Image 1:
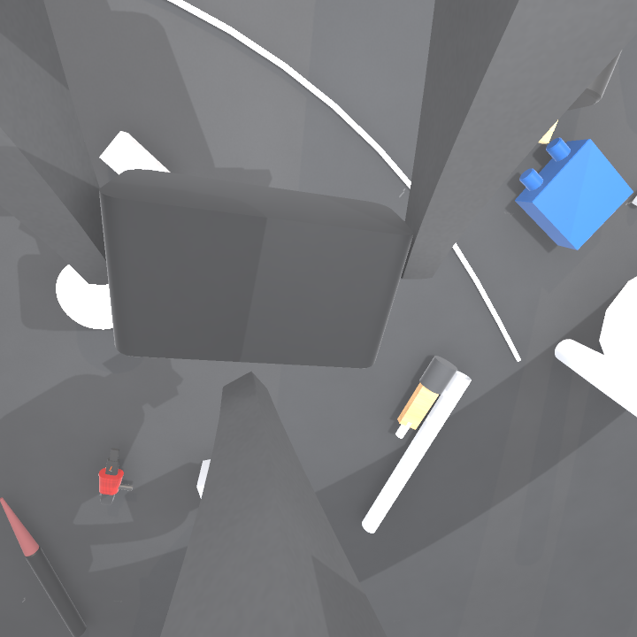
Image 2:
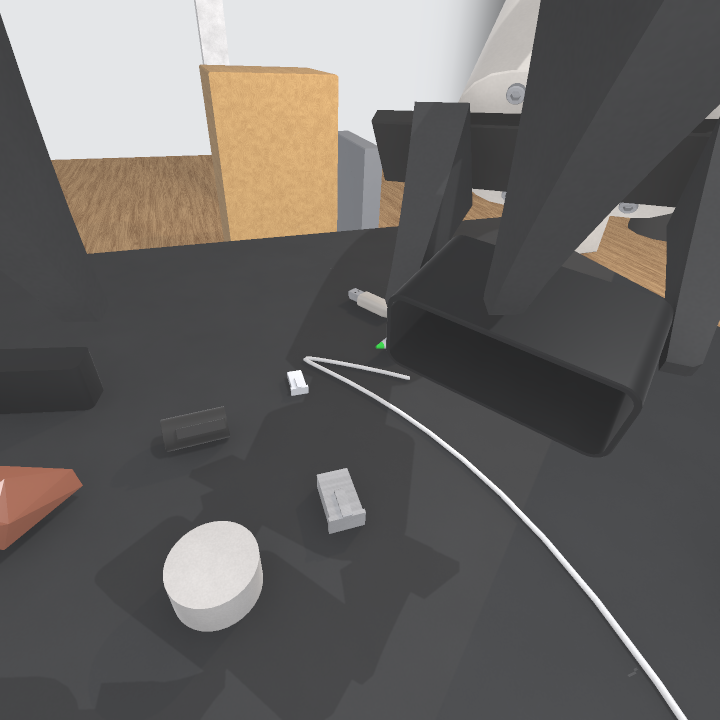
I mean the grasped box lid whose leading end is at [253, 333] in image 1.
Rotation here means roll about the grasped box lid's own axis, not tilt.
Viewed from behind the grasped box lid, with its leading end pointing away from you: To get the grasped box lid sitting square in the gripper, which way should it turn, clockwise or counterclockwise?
Clockwise
